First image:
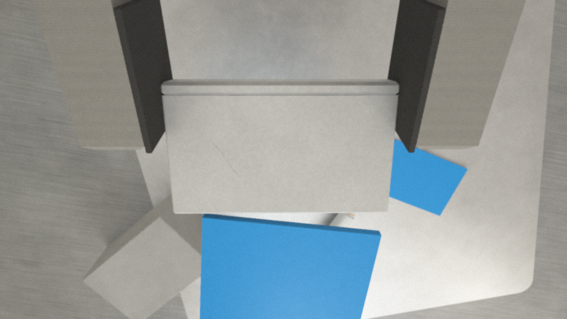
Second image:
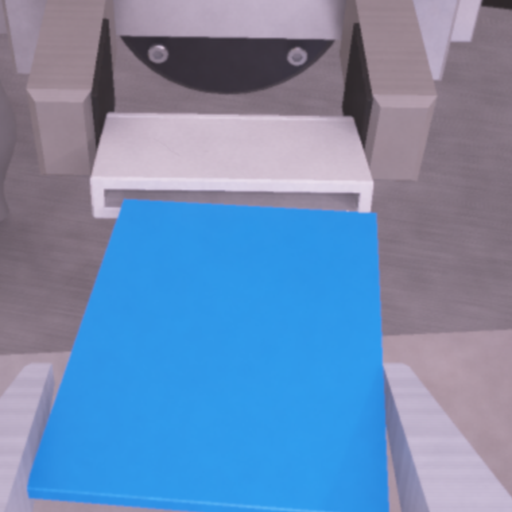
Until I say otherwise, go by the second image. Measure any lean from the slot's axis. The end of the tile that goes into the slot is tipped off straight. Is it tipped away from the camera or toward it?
toward
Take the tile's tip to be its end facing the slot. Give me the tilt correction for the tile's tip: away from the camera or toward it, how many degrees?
Away from the camera, 5°
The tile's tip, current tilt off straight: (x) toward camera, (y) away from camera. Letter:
x
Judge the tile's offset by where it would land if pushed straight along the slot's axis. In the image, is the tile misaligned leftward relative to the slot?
No
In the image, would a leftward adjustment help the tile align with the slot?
Yes
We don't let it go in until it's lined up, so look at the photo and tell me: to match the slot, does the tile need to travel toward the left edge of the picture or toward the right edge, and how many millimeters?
Toward the left edge, 2.9 mm
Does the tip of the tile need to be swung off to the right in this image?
No.
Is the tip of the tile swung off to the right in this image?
Yes.
